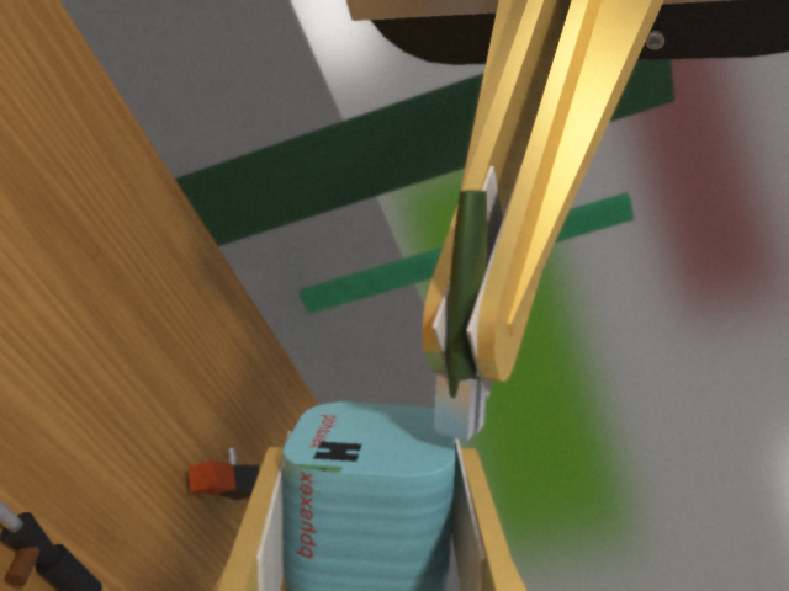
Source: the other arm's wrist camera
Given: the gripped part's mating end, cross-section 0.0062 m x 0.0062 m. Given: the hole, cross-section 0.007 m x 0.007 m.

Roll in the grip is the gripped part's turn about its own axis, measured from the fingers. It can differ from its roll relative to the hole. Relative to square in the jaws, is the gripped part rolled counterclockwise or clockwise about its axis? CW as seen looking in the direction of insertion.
Clockwise
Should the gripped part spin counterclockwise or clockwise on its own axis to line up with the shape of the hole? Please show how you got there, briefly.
Across its leading end, its midline runs from [444, 429] to [472, 436]
Matched to the hole, that would run from [443, 431] to [474, 433]
So it's rolled about 26° clockwise
Answer: Counterclockwise
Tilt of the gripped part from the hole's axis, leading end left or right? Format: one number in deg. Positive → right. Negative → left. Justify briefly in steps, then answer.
Leading end at [458, 432]
30 mm back along its center line: [469, 253]
If it were straight, that would be at [467, 253]
The difference has a component of 2.5 px right
At about 6.38 px/mm, that's 2.5 / 6.38 = 0.4 mm
Its tail end leans asin(0.4 / 30) = 1° that way, so its leading end points left
Answer: -1
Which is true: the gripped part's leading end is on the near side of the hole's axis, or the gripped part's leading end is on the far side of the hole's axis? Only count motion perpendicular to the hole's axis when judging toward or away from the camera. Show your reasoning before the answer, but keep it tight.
Leading end at [458, 432], hole at [338, 451]
Gap along the axis ≈ 2.9 mm
Pushed straight in, it lands at [457, 449]
Its miss has a component of 5.9 px to the far side
Scale that way ≈ 2.52 px/mm
Offset = 5.9 / 2.52 = 2.3 mm
Answer: Far side
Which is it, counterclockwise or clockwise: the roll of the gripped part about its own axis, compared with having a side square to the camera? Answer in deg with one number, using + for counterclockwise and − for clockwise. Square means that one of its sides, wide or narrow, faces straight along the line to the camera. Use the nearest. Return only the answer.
-24
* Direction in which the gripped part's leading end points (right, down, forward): [-0.04, 0.98, 0.21]
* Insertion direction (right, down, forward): [-0.03, 0.98, 0.21]
